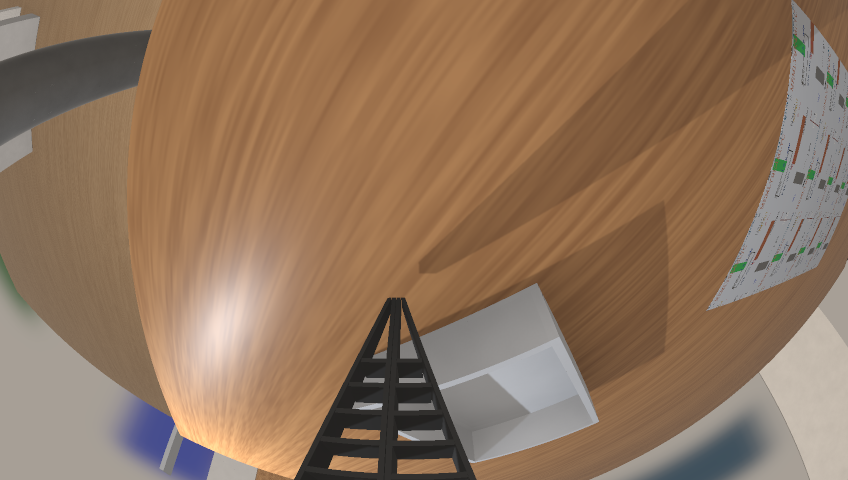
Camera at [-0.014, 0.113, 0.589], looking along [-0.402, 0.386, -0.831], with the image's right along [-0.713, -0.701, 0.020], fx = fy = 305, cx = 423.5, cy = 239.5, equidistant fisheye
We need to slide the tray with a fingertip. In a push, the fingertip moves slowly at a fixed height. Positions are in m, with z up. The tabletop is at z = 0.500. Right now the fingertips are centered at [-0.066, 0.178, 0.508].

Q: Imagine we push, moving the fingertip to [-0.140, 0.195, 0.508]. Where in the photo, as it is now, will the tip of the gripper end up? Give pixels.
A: [479, 382]

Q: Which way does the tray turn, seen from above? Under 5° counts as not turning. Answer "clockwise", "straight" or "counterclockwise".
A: straight
